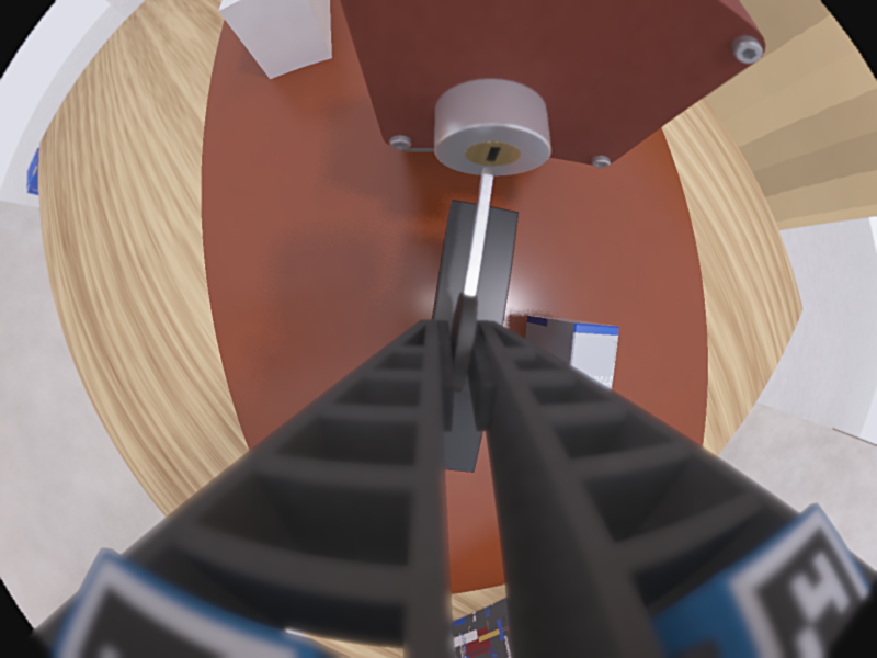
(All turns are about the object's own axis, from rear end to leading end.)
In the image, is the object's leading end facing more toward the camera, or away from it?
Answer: away
